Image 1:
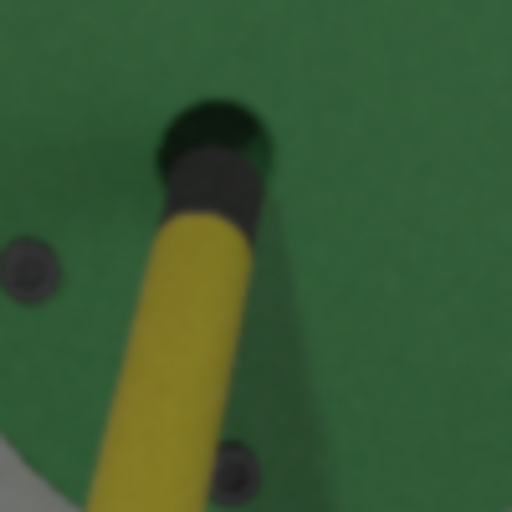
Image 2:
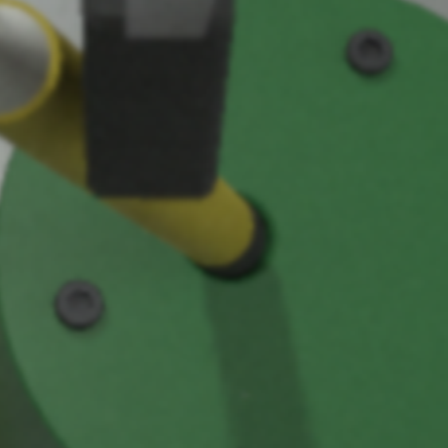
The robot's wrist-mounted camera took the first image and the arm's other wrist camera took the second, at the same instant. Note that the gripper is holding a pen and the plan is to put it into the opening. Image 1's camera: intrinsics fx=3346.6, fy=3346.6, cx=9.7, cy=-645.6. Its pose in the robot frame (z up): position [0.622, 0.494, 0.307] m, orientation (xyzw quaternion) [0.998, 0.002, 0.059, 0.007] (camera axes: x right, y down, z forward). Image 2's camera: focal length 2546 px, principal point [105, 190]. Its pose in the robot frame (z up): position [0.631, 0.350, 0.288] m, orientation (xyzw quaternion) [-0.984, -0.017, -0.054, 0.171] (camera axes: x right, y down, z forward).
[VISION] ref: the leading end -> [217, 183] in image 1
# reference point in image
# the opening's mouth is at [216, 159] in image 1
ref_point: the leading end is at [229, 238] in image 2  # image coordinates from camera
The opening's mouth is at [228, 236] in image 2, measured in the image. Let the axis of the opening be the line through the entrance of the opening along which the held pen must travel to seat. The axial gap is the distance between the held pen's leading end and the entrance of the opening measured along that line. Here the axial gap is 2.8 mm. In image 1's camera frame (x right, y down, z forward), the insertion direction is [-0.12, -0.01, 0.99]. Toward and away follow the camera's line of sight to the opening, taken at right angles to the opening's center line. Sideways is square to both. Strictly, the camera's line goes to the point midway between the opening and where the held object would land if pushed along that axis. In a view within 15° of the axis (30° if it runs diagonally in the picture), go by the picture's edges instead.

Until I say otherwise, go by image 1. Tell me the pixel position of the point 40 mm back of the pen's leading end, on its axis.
[151, 484]

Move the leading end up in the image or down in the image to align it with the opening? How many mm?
Up, 1 mm

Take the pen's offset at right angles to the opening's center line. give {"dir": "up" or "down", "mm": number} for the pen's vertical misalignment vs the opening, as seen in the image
{"dir": "down", "mm": 1}

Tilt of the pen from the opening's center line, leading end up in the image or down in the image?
Up

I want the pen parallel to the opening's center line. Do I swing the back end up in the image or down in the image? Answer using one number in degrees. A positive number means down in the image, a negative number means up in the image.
-13

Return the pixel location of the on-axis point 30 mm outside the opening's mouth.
[296, 273]

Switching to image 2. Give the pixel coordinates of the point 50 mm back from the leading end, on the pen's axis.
[146, 175]

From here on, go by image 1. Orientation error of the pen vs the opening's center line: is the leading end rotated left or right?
Right

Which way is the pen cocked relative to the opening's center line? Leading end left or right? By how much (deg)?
Right, 16°

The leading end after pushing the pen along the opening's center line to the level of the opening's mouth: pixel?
[211, 174]

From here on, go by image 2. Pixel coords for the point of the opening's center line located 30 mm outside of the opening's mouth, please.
[284, 124]

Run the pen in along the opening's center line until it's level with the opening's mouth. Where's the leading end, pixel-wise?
[224, 247]

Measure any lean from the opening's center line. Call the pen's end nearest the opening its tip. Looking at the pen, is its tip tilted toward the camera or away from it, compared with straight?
away

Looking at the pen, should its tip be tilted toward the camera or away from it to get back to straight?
toward
